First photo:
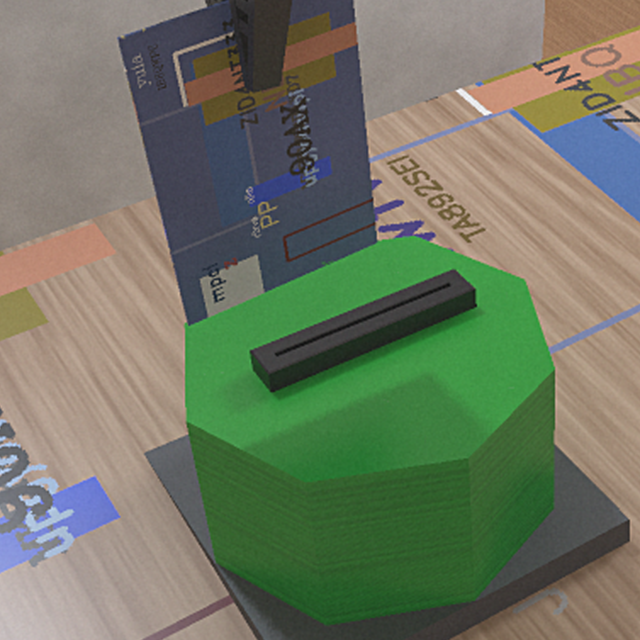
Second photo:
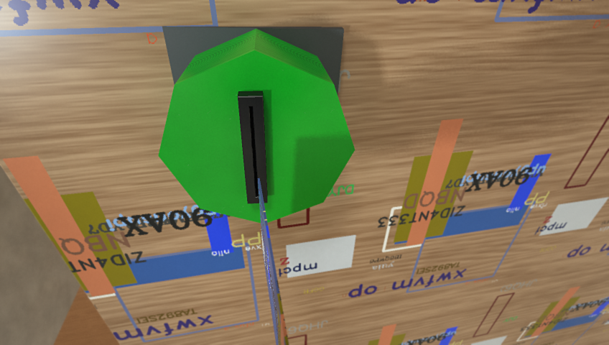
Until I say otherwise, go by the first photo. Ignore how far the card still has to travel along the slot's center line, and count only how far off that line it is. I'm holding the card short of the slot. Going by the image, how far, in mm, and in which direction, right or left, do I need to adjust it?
19.9 mm, right
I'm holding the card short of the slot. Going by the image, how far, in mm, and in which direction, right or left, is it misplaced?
19.9 mm, left
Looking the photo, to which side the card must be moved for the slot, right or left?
Right
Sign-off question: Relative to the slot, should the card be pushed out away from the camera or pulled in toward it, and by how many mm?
Out away from the camera, 11.5 mm
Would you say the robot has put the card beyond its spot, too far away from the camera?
No
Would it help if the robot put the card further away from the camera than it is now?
Yes
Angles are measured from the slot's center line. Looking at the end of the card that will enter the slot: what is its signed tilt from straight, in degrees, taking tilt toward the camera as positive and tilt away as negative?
-7.2°
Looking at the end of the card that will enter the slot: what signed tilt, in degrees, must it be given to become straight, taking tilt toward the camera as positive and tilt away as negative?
7.2°
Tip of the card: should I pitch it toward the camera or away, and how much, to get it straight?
Toward, 7.2°
